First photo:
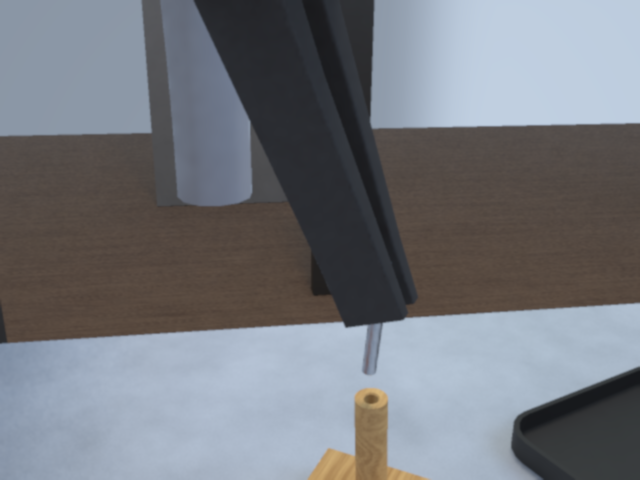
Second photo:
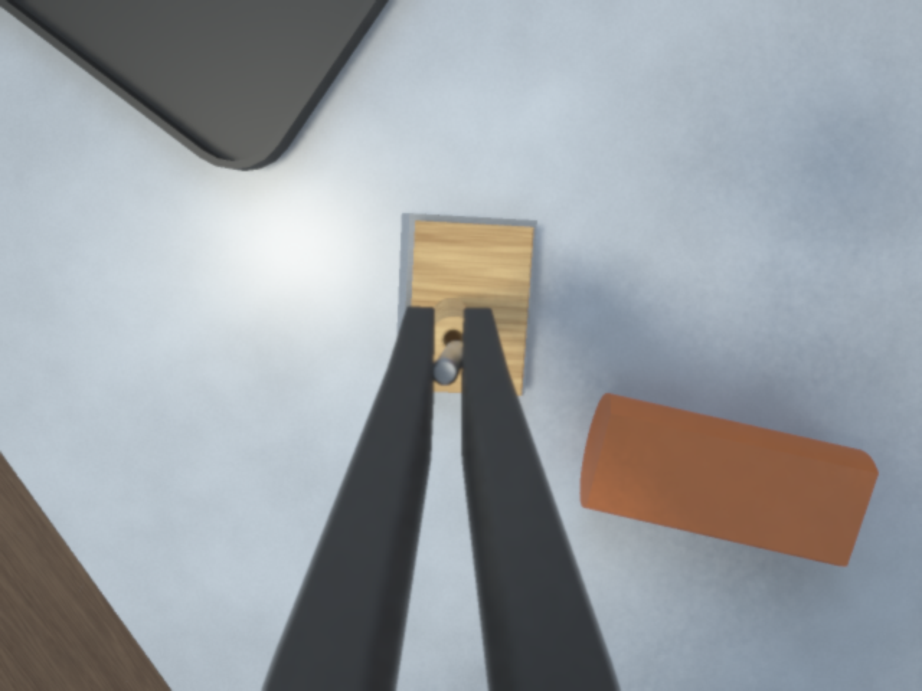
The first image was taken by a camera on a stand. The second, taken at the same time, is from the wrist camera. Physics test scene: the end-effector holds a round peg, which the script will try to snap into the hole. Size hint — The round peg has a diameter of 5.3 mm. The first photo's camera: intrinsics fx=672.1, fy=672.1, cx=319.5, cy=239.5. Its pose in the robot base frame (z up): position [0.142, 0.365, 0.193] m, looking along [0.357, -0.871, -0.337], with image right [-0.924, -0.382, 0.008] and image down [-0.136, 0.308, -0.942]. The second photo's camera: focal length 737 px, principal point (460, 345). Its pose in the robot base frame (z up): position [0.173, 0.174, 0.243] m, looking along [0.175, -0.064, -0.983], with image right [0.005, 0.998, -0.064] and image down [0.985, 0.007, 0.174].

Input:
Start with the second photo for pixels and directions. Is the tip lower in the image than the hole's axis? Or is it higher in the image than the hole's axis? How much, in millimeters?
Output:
Lower, 0.8 mm
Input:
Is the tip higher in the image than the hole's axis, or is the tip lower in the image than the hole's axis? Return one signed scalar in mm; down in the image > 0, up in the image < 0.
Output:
0.8
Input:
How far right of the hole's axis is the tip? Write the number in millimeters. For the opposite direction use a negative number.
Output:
0.4
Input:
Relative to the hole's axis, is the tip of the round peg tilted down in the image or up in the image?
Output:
Down
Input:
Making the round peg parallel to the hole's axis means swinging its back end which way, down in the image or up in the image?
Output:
Down
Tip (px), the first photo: (368, 372)
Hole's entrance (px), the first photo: (371, 398)
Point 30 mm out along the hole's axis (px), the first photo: (370, 328)
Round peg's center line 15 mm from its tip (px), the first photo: (373, 336)
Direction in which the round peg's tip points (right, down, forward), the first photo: [-0.09, 0.92, 0.39]
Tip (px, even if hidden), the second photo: (456, 351)
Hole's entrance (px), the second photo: (453, 340)
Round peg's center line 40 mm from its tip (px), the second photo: (446, 369)
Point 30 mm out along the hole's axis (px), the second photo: (456, 363)
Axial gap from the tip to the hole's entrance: 11.5 mm
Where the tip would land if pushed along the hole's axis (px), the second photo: (455, 343)
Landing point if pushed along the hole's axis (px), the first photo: (368, 398)
